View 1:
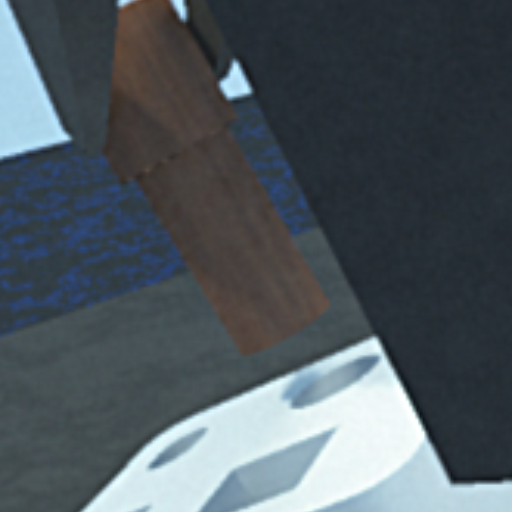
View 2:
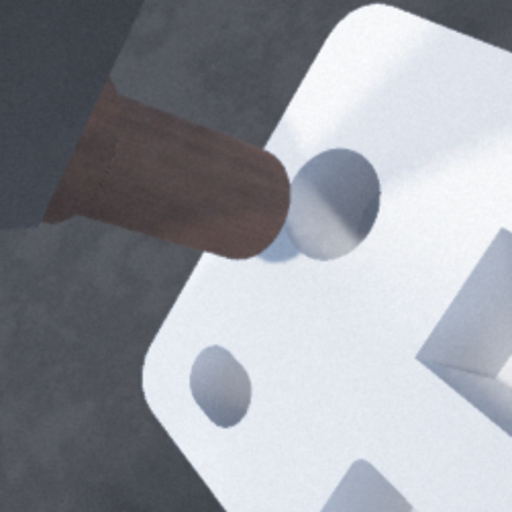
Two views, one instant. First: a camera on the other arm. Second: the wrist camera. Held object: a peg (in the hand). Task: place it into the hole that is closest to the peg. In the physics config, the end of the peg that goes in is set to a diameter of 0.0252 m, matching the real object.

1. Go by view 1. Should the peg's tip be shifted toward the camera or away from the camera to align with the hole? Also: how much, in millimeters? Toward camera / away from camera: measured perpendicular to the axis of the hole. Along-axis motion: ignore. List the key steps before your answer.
View 1: tip at [285, 328], hole at [335, 381]
View 2: tip at [244, 203], hole at [329, 203]
Let g be the gap along the axis, d the offset away from view 1's camera, and s the offset to the right in view 1
s ≈ -4.1 mm
In view 1 it looks 17.3 mm out along the axis: 0.97 g + 0.22 d = 17.3
In view 2 it looks 16.2 mm out along the axis: 0.66 g + 0.72 d + 0.21 s = 16.2
Solving: g = 15.7 mm, d = 9.3 mm
=> 9.3 mm toward
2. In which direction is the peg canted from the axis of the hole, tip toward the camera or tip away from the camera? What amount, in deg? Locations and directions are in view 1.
0 degrees
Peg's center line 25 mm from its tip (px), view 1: [232, 239]
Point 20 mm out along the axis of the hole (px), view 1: [294, 309]
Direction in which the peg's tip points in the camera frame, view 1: [0.47, 0.83, 0.31]
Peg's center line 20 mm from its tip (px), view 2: [177, 181]
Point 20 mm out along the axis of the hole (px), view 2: [266, 179]
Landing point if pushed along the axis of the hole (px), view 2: [293, 220]
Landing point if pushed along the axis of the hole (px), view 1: [316, 382]
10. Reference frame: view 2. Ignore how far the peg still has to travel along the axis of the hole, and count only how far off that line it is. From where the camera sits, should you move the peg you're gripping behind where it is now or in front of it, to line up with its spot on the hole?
In front
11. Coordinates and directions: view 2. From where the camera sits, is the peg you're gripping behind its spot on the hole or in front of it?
Behind
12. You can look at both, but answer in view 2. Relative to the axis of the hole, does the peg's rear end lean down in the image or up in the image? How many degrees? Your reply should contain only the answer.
1 degree down
